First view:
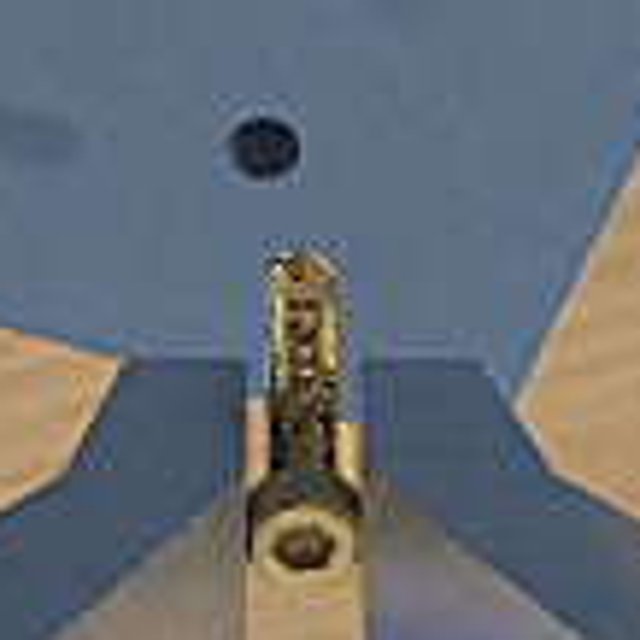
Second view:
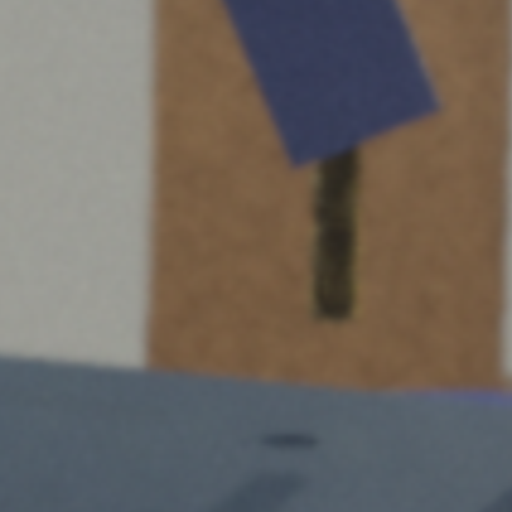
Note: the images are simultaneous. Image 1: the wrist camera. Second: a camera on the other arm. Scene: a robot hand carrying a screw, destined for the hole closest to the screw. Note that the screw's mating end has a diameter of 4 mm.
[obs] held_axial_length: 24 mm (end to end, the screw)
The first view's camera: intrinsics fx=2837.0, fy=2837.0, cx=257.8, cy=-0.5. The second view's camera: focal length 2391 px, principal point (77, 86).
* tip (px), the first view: (298, 275)
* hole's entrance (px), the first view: (263, 149)
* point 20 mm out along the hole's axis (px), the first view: (264, 352)
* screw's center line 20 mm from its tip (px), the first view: (303, 502)
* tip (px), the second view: (333, 318)
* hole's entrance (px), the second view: (288, 440)
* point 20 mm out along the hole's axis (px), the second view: (295, 168)
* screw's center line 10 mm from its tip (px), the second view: (336, 183)
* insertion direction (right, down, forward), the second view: [-0.02, 1.00, 0.06]
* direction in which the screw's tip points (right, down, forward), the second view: [-0.02, 1.00, 0.06]
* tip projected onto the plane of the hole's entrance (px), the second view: (330, 436)
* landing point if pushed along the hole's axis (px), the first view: (296, 190)
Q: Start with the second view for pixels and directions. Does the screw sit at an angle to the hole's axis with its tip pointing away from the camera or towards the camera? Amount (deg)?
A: 0°
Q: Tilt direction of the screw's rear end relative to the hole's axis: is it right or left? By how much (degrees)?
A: 0°
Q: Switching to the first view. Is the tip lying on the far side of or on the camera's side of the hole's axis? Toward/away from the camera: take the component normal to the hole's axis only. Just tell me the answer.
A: far side
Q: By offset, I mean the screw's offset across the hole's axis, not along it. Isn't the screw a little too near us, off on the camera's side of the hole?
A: No
